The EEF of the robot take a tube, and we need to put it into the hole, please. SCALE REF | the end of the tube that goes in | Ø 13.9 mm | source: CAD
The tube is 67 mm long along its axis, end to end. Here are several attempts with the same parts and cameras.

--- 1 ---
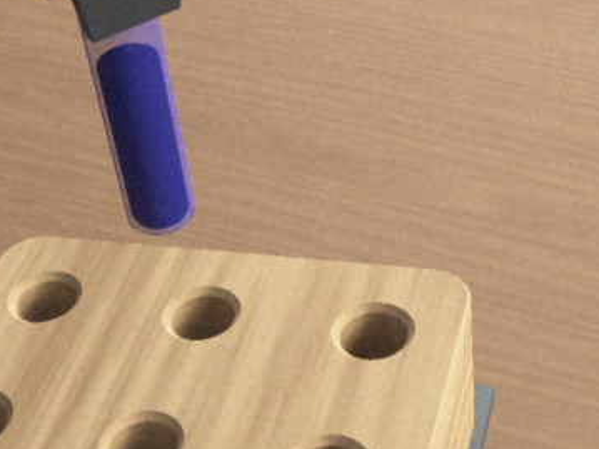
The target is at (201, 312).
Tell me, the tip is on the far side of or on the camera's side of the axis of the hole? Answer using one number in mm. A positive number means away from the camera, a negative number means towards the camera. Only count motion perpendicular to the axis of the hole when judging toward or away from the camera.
-1
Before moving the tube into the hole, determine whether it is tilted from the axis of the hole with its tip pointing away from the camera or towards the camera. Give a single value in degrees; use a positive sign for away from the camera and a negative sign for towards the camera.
3.2
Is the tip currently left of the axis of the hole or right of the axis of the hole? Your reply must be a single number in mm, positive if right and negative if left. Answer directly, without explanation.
-3
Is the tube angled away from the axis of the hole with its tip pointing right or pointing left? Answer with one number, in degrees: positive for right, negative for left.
-0.6
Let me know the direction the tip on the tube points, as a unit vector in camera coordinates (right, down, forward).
[0.14, 0.68, 0.72]

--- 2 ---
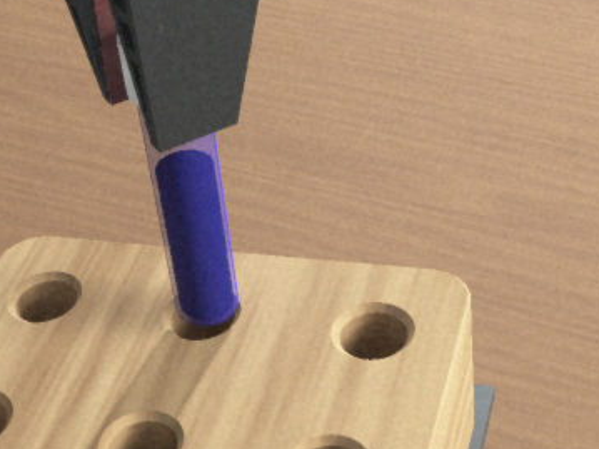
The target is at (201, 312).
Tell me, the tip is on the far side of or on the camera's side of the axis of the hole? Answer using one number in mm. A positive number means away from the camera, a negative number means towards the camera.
-1
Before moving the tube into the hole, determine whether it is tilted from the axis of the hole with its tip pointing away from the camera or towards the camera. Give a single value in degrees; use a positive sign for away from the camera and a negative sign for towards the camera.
-0.4
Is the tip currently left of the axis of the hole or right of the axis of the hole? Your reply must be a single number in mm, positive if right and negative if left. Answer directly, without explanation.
2
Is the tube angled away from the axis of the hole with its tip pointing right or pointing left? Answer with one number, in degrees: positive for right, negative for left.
-2.2
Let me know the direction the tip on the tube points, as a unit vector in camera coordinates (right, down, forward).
[0.12, 0.73, 0.67]

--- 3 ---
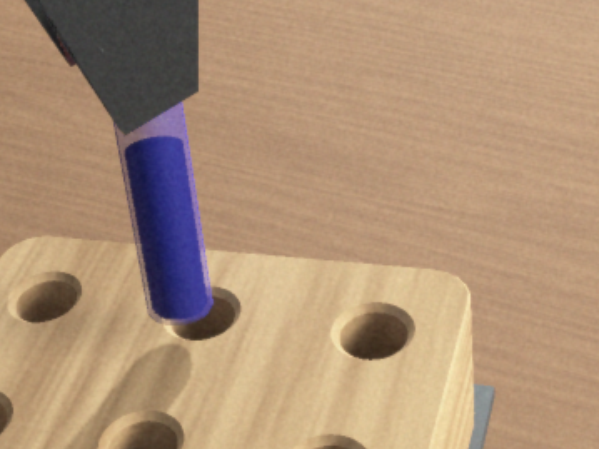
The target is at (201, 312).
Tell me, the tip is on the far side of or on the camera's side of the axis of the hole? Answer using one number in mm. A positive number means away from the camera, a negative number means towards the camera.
-6
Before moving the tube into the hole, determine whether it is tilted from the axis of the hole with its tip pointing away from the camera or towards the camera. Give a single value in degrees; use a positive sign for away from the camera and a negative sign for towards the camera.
-12.7
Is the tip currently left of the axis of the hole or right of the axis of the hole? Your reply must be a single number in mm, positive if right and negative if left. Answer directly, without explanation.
-4
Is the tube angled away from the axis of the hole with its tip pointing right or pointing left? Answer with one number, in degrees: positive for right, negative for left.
-3.4
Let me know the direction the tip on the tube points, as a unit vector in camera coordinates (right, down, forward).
[0.13, 0.86, 0.50]

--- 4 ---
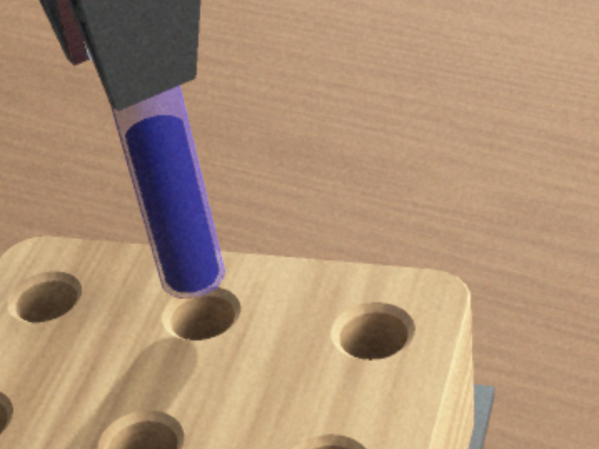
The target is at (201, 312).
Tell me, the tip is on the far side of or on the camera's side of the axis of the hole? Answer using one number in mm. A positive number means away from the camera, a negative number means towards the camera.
0
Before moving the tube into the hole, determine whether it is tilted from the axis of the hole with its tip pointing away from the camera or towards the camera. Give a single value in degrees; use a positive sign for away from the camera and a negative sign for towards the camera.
-5.4
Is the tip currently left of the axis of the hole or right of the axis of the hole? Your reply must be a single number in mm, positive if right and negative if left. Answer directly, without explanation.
0
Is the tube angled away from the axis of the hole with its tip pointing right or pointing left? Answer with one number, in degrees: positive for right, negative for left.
1.7
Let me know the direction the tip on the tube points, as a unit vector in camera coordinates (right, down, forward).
[0.20, 0.77, 0.60]

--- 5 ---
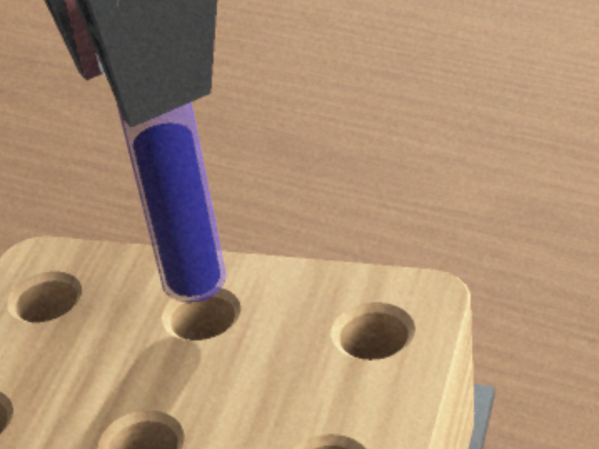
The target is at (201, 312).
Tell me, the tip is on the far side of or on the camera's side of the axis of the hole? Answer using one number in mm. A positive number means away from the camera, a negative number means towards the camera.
0
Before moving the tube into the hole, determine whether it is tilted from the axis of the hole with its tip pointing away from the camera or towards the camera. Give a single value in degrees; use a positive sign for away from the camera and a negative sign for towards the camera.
0.0
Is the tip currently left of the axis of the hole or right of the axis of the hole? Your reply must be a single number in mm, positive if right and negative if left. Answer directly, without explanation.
0
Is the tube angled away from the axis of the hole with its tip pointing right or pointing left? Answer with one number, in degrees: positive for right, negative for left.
0.0
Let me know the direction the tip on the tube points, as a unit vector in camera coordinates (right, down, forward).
[0.16, 0.72, 0.68]

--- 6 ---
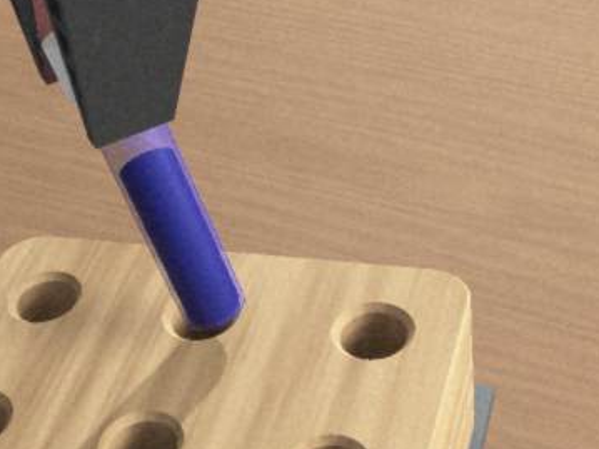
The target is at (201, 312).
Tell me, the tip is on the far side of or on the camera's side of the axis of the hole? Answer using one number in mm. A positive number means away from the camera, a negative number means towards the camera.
-7
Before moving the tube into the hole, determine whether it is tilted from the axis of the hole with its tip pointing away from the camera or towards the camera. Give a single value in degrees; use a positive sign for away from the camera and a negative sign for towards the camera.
-12.1
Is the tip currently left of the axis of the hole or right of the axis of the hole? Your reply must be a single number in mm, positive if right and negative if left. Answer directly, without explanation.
3
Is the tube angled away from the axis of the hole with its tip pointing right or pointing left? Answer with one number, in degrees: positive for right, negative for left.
11.3
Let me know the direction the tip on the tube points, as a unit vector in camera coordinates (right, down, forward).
[0.37, 0.78, 0.50]

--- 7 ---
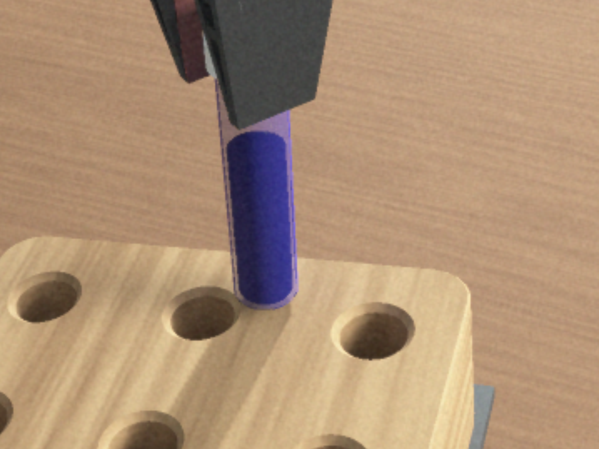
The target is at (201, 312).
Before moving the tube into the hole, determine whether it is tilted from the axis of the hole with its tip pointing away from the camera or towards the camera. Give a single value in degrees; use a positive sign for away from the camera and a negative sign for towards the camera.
-2.1
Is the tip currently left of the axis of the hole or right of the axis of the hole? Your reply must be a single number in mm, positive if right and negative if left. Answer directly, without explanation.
15
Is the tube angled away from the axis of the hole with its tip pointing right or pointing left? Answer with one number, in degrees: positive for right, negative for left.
-4.7
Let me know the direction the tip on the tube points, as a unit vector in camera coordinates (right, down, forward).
[0.08, 0.76, 0.65]

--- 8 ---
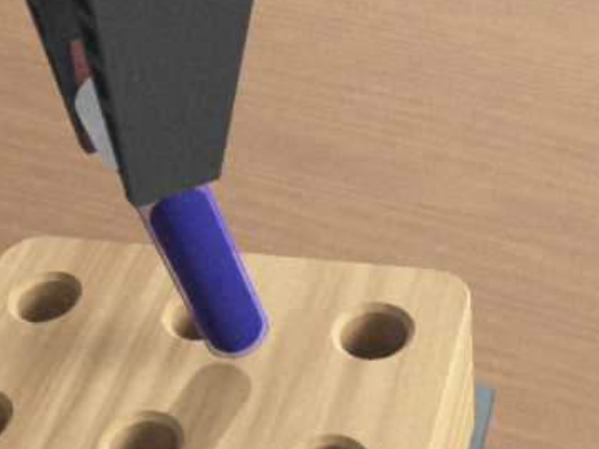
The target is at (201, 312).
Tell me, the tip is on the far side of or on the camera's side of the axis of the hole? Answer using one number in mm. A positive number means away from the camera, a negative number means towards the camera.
-15
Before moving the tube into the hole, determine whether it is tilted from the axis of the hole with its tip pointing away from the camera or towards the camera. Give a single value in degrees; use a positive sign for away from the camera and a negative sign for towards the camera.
4.2
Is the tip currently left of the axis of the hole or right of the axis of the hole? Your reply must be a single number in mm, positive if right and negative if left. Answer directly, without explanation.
7
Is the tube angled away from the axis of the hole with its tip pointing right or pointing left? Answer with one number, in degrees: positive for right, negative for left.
9.8
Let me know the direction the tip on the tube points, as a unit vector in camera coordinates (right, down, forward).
[0.31, 0.62, 0.72]
